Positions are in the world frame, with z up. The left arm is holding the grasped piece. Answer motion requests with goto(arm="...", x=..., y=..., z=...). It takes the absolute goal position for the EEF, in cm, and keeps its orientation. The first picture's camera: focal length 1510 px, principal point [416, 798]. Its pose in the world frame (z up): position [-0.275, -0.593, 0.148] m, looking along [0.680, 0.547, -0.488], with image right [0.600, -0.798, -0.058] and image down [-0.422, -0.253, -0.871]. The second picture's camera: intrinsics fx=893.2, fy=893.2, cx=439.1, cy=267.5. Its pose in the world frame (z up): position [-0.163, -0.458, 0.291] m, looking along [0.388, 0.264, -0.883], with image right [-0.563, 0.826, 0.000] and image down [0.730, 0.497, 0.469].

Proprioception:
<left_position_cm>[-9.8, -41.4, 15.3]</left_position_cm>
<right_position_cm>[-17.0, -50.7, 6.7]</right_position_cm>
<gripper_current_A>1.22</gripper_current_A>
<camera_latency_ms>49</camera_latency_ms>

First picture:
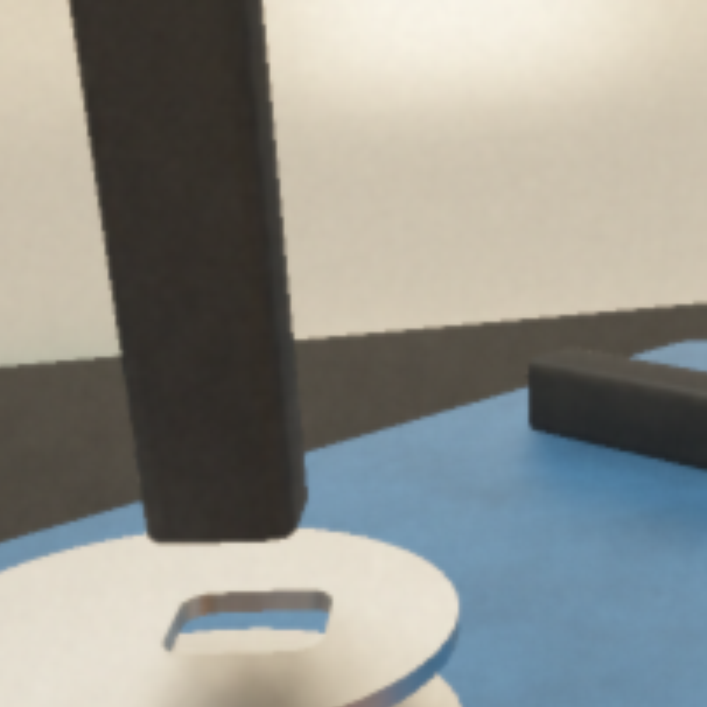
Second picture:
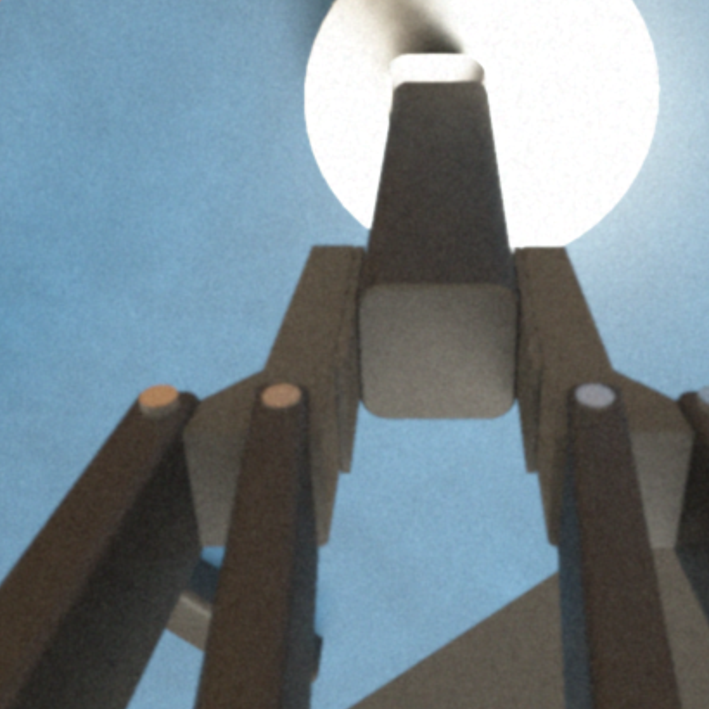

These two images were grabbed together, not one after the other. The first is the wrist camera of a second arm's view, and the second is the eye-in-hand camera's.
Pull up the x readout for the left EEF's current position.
-9.8 cm
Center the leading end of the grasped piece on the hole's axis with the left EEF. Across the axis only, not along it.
goto(arm="left", x=-9.7, y=-41.5, z=15.3)
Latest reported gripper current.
1.22 A
